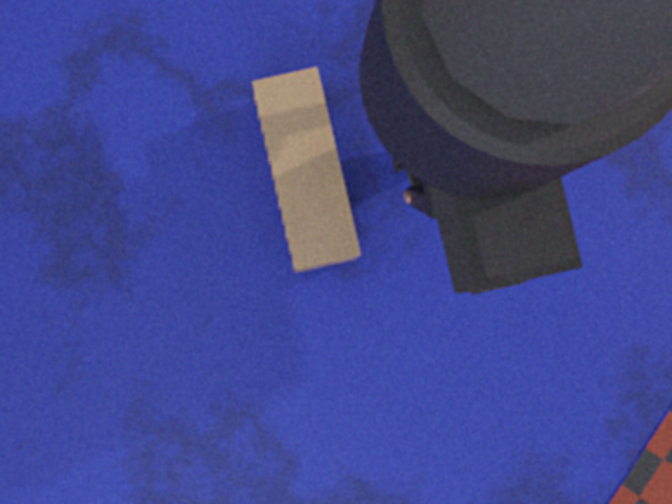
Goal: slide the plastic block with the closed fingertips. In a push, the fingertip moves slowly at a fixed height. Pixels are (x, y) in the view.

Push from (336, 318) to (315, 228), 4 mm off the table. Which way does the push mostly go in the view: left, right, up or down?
up

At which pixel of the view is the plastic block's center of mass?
(305, 173)

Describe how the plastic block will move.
It slides along with almost no turn.
